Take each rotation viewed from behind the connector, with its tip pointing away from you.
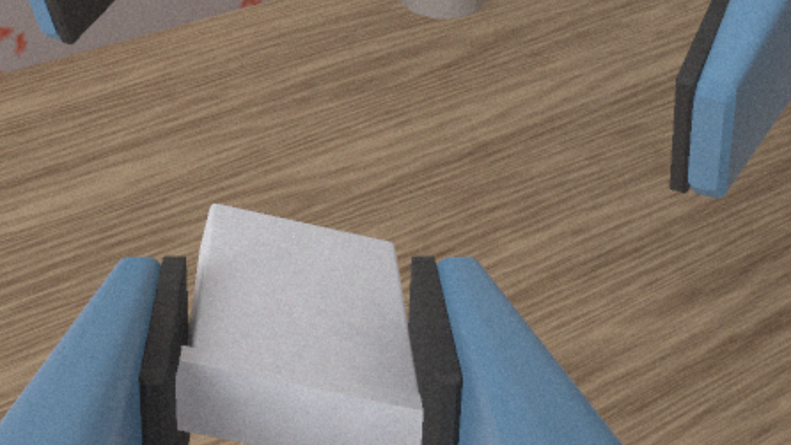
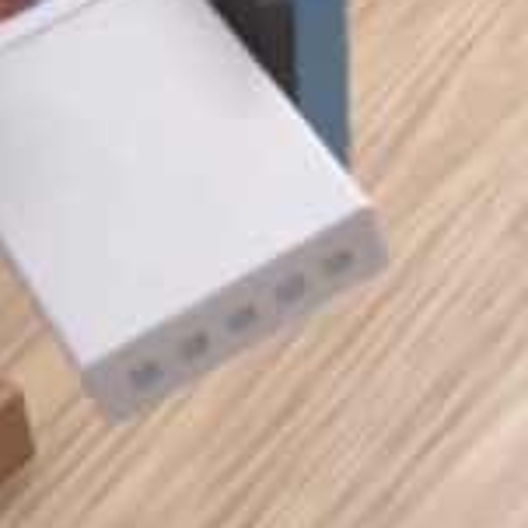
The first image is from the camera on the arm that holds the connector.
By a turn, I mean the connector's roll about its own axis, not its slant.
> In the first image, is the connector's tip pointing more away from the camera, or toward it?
away
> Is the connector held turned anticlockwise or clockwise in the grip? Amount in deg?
14 degrees clockwise
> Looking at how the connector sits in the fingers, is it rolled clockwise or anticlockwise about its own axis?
clockwise
